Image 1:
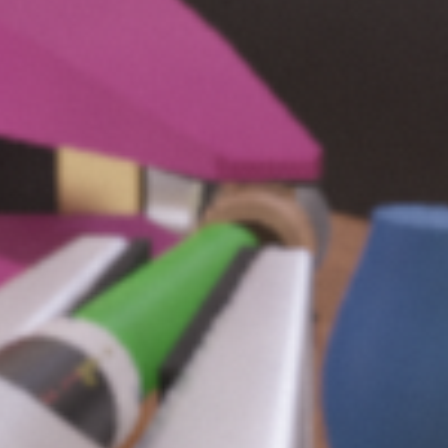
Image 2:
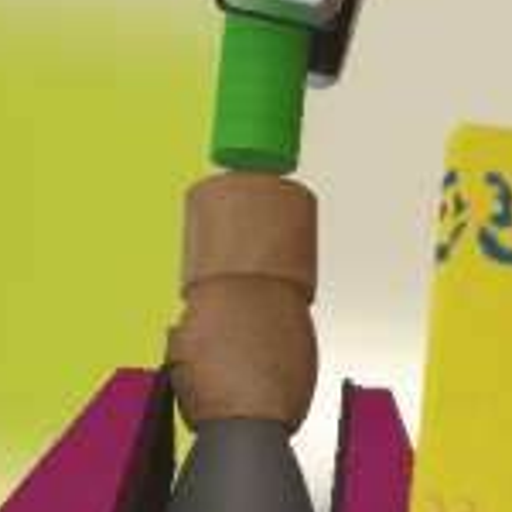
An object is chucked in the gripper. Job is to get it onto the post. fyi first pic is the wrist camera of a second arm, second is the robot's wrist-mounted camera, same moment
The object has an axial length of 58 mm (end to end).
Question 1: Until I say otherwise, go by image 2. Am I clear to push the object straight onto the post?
Not yet. Tilt the object's tail end 3.4° to the left and 7.6° away from the viewer, pivoting on its leading end. Shift the object 1.8 mm toward the viewer. Then push it straight on.
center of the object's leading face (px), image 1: (247, 261)
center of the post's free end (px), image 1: (223, 264)
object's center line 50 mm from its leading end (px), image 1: (271, 223)
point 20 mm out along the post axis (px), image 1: (260, 235)
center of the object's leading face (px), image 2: (251, 198)
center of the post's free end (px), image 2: (253, 162)
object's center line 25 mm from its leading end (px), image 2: (242, 463)
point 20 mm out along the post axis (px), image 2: (231, 377)
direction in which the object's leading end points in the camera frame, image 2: [-0.01, -0.95, 0.32]
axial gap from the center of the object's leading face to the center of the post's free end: 2.9 mm
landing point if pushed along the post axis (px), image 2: (254, 168)
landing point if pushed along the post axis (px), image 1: (242, 265)
